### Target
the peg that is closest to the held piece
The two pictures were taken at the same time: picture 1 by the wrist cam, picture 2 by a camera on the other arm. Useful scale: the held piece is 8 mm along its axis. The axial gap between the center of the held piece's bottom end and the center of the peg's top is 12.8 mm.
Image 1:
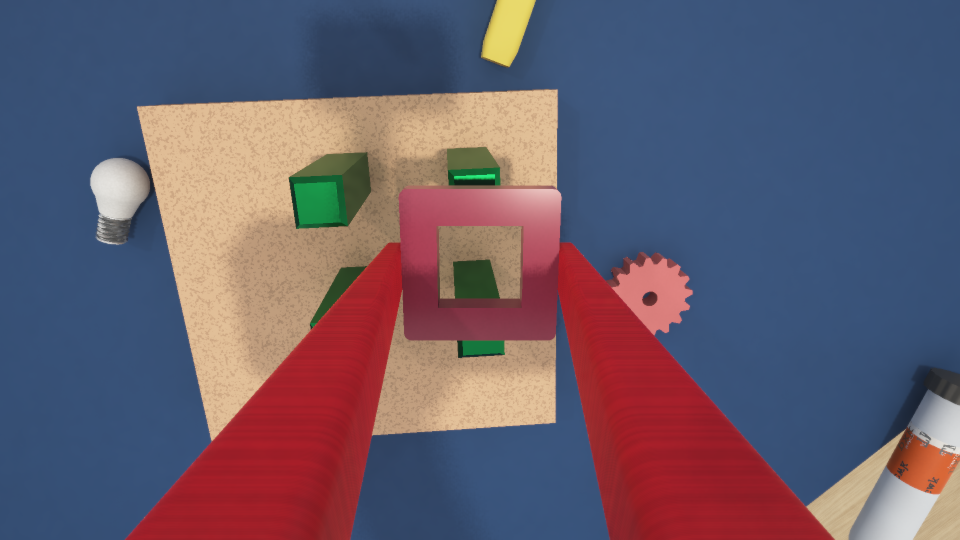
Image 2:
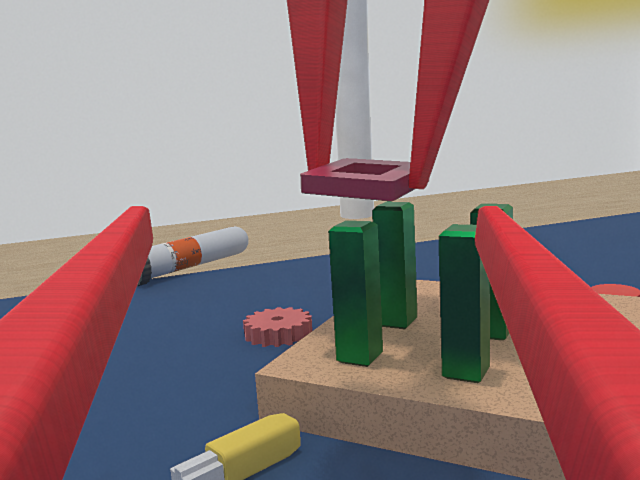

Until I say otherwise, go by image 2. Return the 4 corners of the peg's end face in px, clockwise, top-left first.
[333, 226], [345, 220], [372, 221], [360, 227]

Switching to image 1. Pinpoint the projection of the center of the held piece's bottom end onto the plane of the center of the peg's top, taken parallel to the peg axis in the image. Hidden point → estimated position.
[477, 247]

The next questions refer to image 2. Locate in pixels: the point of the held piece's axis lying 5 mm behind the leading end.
[366, 175]

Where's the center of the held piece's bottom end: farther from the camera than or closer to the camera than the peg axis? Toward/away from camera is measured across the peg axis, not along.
farther

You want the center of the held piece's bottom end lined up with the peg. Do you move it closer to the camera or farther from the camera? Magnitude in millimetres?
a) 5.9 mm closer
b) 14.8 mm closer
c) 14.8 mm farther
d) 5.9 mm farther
b

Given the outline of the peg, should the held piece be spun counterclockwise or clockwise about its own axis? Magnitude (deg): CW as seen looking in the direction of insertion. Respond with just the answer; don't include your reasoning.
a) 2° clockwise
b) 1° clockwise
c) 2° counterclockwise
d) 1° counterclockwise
c

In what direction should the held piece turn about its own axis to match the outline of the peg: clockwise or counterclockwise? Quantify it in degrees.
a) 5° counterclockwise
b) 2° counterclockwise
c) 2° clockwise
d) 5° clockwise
b

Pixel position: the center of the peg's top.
[352, 223]

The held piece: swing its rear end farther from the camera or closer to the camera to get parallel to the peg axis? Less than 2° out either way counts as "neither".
farther

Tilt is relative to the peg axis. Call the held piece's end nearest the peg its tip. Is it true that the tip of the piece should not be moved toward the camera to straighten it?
No

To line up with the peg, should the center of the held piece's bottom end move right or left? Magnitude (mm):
left, 6.6 mm

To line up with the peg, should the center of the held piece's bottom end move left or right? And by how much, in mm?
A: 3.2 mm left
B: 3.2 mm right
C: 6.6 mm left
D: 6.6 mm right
C

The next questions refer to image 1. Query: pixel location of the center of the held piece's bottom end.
[480, 260]

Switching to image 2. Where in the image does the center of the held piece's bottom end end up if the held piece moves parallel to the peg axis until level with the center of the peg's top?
[368, 216]

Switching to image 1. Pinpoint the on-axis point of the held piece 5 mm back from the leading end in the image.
[480, 264]

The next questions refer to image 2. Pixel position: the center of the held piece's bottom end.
[366, 187]

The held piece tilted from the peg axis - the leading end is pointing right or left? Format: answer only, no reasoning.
left

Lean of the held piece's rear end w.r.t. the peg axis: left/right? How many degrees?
right, 2°

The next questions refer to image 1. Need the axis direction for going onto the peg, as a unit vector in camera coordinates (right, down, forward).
[-0.06, -0.32, 0.95]

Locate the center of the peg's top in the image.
[475, 195]

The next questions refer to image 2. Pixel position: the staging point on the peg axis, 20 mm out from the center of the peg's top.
[350, 175]
